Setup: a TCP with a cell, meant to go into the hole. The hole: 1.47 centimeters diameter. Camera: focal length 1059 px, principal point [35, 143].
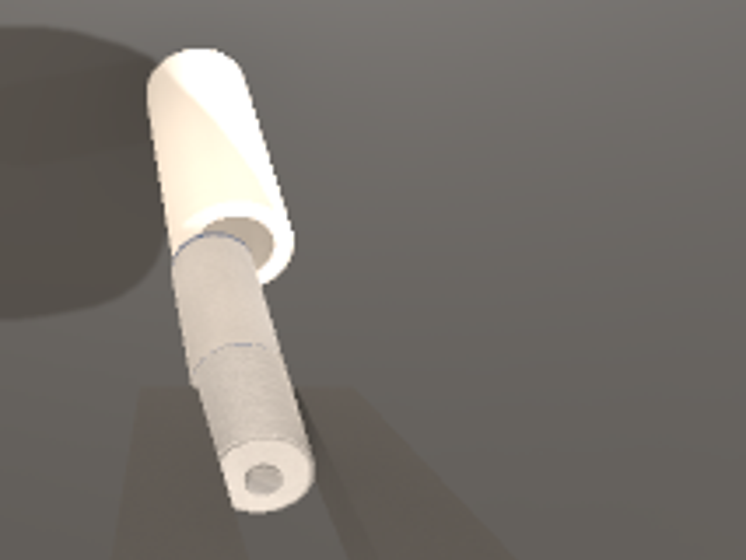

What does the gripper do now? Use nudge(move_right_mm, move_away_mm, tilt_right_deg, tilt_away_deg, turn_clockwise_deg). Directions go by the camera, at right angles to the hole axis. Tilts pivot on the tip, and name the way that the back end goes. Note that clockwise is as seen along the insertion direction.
nudge(4.2, -0.8, -1, 7, 0)
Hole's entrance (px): [232, 248]
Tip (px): [211, 265]
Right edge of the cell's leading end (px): [251, 256]
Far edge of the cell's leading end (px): [219, 297]
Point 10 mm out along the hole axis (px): [241, 287]
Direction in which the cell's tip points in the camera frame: [0.01, -0.47, 0.88]
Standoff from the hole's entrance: 2.3 mm
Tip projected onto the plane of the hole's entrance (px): [209, 256]
